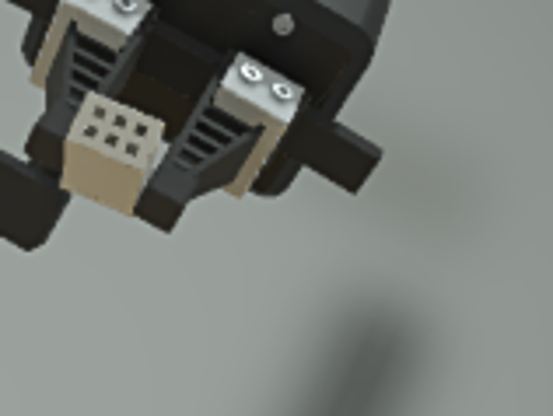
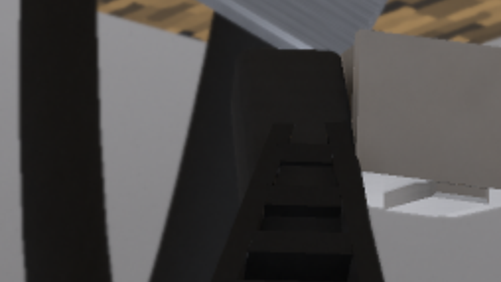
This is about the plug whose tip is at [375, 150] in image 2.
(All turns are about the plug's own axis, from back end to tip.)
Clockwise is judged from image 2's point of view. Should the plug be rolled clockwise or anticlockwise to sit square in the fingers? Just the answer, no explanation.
Anticlockwise

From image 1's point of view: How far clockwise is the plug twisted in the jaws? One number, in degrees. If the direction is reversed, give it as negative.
-5.4

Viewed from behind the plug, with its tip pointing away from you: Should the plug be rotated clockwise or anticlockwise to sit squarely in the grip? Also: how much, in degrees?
Anticlockwise, 5.4°
